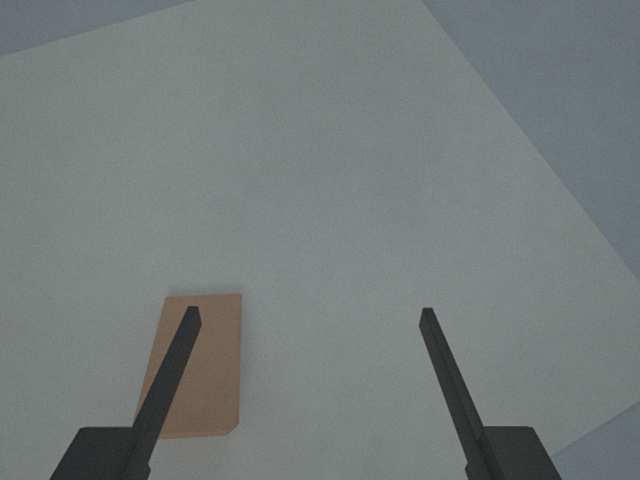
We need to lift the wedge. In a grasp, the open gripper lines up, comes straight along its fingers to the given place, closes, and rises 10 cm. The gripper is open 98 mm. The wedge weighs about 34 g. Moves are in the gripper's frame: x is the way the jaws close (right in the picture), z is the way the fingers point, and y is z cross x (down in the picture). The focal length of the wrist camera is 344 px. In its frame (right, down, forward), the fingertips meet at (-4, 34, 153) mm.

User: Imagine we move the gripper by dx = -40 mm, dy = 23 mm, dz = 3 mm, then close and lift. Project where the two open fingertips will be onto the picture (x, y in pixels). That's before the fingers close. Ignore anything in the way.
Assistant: (127, 346) and (329, 347)

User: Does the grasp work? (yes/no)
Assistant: yes

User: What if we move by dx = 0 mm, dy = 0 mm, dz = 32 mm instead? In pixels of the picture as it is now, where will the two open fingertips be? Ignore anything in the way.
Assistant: (217, 273) and (404, 274)

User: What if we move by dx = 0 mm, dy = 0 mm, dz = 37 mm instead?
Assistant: (220, 266) and (402, 268)

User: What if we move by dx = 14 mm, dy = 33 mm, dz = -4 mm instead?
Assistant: (238, 372) and (439, 372)
